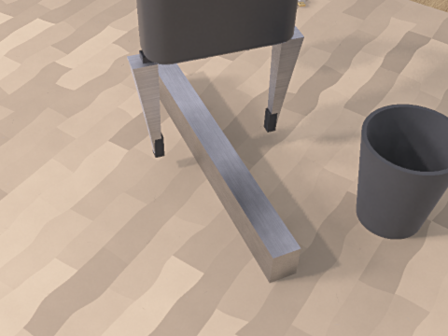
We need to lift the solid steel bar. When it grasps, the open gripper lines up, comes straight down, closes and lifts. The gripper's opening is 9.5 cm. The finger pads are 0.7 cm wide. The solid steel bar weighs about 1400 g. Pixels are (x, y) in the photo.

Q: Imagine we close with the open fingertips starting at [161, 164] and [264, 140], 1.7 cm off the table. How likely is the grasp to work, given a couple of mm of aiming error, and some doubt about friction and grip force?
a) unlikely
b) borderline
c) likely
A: c
